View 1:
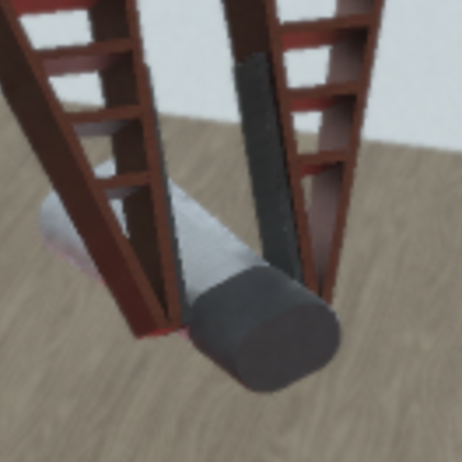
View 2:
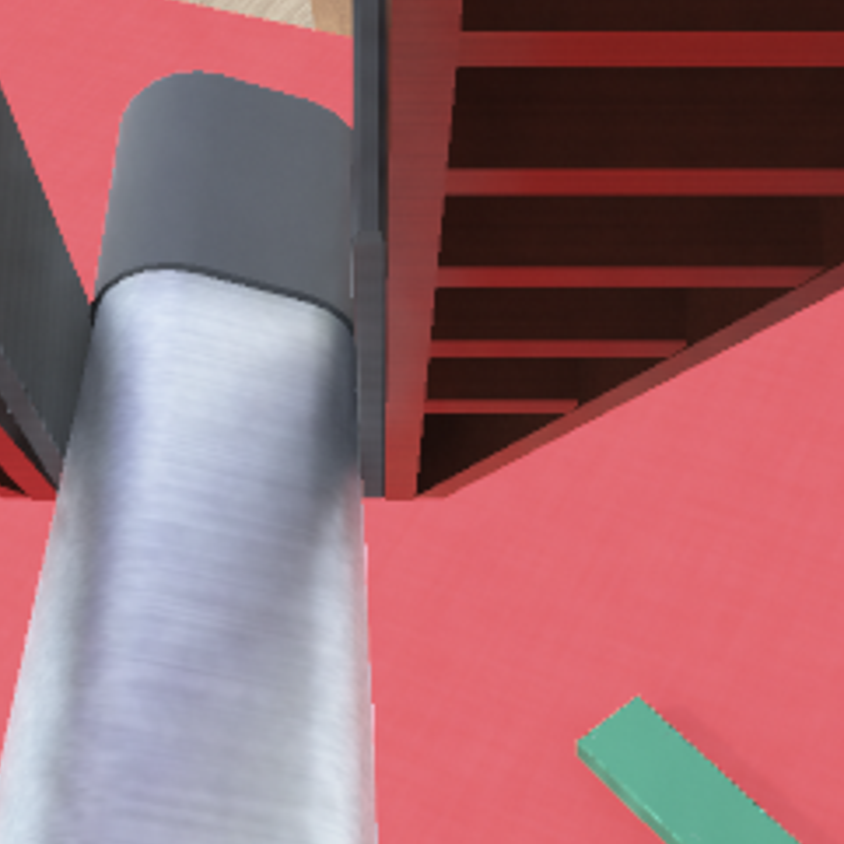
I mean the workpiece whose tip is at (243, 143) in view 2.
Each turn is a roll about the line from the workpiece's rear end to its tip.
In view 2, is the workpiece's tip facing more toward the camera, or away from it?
Away
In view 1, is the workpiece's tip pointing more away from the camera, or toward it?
Toward
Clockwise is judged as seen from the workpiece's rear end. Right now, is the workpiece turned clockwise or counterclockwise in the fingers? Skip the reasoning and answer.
Clockwise
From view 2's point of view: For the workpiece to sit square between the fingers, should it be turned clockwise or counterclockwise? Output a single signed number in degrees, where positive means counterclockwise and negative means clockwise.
20
